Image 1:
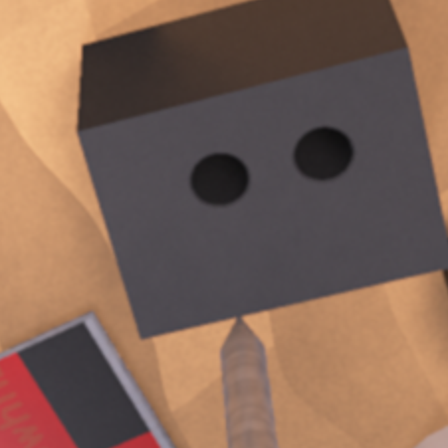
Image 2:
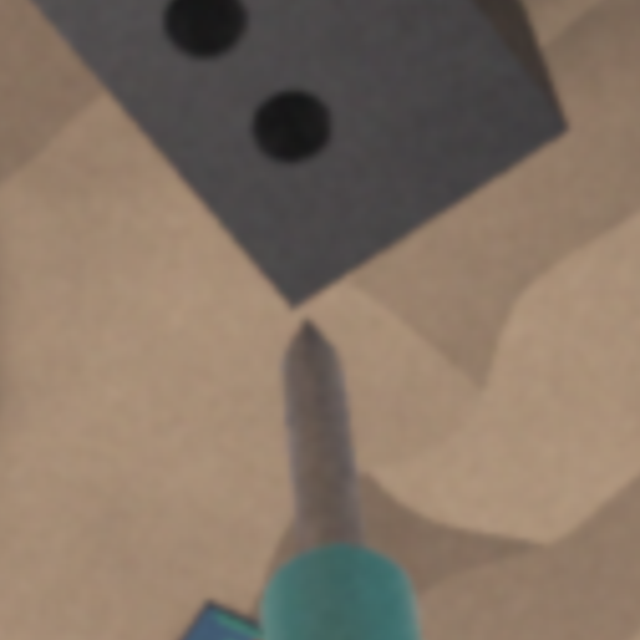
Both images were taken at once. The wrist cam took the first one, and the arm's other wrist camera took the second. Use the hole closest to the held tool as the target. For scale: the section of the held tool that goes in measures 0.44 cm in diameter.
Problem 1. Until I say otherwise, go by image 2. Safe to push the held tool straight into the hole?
Yes. It's lined up and straight, so slide it straight in.
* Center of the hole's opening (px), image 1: (220, 180)
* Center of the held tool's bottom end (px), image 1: (239, 319)
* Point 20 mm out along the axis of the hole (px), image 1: (228, 259)
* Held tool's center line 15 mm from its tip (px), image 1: (247, 399)
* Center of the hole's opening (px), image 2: (291, 128)
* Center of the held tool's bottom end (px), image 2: (306, 320)
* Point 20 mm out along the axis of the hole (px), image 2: (304, 234)
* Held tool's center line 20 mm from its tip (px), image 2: (323, 469)
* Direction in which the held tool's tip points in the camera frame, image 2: [0.05, -0.49, 0.87]
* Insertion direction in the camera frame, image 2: [0.05, -0.48, 0.87]
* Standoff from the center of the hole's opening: 34.0 mm
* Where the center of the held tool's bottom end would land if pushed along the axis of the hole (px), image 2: (285, 127)
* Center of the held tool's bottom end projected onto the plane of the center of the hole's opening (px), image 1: (222, 176)

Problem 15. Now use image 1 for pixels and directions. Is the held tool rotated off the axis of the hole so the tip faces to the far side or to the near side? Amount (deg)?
0 degrees

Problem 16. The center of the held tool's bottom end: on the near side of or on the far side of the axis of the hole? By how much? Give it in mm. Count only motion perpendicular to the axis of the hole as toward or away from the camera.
0.5 mm to the near side

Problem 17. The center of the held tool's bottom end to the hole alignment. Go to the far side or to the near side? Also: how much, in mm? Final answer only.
0.5 mm to the far side
